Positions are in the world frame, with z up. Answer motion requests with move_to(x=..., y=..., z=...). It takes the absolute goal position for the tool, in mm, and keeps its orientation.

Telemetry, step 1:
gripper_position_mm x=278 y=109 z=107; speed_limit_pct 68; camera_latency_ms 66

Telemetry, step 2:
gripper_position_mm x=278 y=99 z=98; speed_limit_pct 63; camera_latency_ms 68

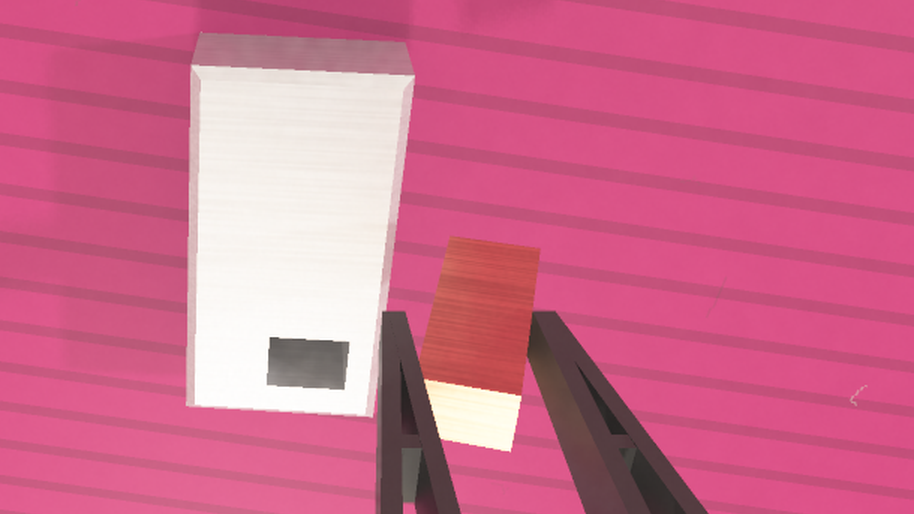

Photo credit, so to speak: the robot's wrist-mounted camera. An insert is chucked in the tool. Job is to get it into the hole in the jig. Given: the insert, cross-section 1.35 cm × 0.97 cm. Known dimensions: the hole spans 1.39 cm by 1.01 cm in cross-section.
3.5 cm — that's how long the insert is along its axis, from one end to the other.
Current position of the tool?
x=278 y=99 z=98
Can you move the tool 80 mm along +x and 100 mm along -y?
move_to(x=358, y=-1, z=98)
